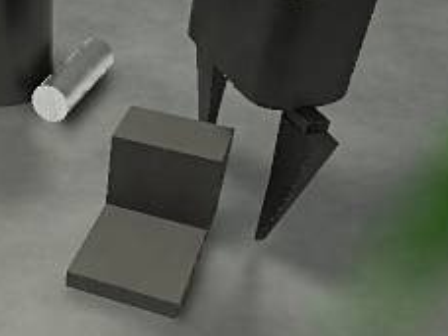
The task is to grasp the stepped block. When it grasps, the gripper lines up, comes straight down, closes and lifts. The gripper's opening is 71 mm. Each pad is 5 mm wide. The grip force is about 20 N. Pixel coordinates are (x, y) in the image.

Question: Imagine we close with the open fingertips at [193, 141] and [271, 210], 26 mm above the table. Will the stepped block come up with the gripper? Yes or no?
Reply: No
